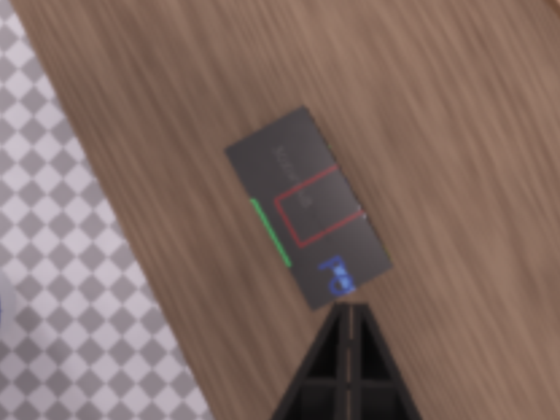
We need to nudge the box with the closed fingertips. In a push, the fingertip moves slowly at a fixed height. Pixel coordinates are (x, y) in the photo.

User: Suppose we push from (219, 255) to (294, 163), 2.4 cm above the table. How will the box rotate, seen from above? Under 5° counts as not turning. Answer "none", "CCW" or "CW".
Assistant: CW
